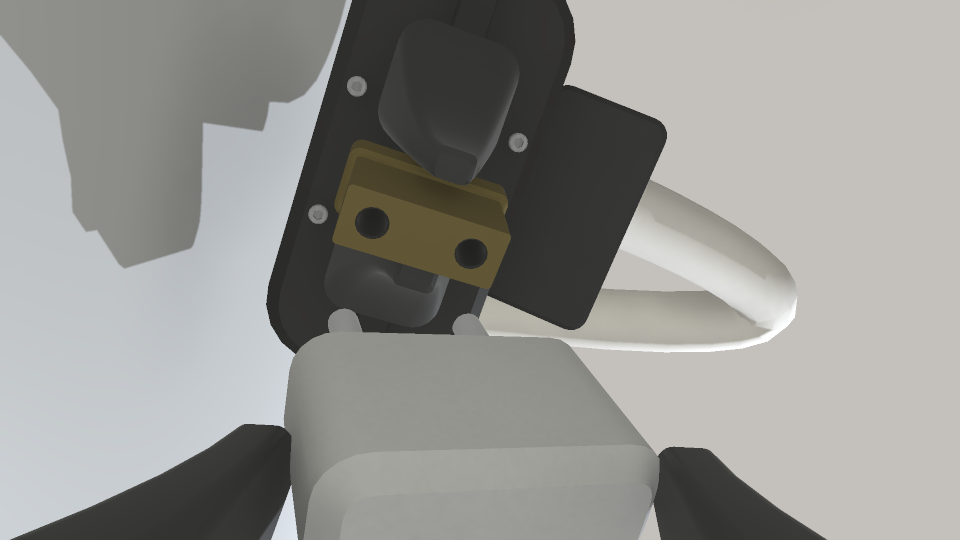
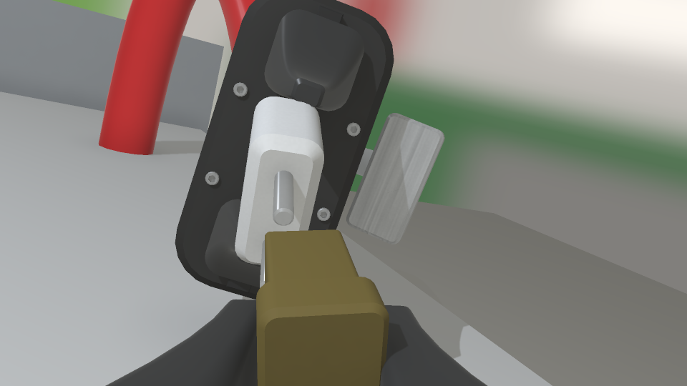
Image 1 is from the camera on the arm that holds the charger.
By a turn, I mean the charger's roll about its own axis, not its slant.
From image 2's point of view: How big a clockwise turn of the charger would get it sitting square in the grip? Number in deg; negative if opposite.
10
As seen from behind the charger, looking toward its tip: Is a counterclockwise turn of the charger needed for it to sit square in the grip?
Yes
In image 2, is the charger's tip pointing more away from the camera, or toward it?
Toward
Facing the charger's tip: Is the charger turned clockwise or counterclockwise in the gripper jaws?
Counterclockwise
